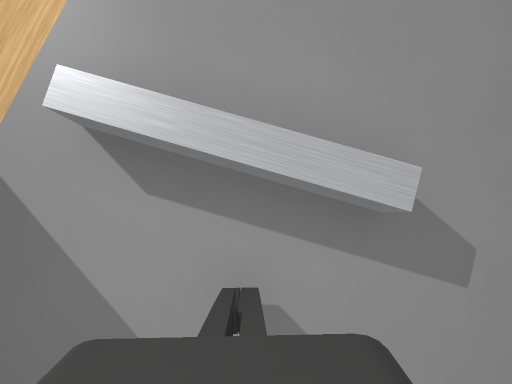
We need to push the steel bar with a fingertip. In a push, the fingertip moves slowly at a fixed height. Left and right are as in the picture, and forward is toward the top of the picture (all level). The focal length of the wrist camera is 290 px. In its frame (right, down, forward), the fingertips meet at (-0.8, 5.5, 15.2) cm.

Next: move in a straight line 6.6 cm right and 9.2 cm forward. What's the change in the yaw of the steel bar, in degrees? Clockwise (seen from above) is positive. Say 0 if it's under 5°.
-25

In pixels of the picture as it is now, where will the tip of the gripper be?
(361, 126)

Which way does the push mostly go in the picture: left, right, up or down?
up
